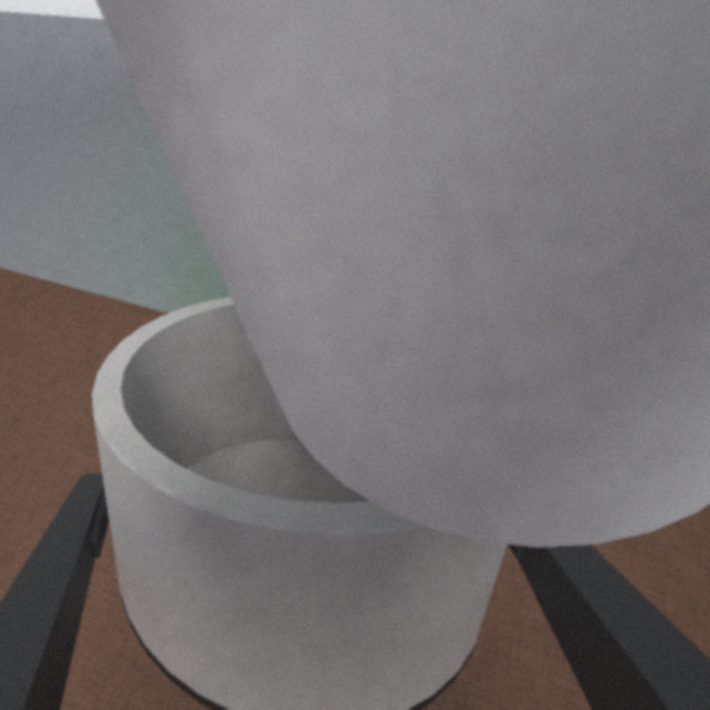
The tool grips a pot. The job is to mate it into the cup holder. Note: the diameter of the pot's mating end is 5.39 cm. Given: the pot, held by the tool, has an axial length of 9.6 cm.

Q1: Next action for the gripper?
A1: Tilt the pot's rear end 8.0° right and 21.0° away from the camera, pivoting on its leading end. Move the pot 23.8 mm left and 12.5 mm away from the camera. Then guide it straight in.

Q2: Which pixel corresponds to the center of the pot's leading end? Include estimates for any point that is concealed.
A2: [485, 334]

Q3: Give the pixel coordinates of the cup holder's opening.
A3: [305, 371]

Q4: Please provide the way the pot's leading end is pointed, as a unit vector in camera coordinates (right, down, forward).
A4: [0.25, 0.68, 0.69]

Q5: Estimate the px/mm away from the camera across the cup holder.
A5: 3.1

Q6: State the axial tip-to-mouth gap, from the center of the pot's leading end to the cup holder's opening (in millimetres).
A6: 16.3

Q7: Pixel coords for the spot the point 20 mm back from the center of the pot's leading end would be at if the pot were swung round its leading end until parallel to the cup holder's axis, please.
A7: [524, 168]

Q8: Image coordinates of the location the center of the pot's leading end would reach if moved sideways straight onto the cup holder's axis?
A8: [311, 280]

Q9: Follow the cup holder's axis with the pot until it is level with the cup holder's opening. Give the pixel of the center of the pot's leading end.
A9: [460, 440]

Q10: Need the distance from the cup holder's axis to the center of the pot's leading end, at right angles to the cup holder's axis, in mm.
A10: 26.9
